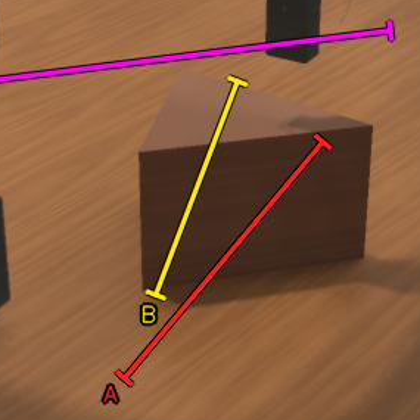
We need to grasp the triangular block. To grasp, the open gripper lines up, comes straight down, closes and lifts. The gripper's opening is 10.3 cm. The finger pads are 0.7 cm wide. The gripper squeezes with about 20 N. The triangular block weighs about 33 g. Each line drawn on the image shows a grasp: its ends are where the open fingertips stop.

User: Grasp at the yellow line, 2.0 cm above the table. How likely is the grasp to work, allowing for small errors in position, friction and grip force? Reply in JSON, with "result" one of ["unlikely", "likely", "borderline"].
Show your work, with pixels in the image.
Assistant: Open fingertips: [155, 294] and [237, 81]
Way in: clear.
The fingers overlap it by 1.5 cm from their tips.
Width at the pads: 3.9 cm
Once gripped, the pads press on it about 25° from head-on.
Weight: about 33 g
Center of mass: [230, 181], 0.6 cm horizontally from the middle of where it's gripped
The pads can hold that.
Answer: {"result": "likely"}
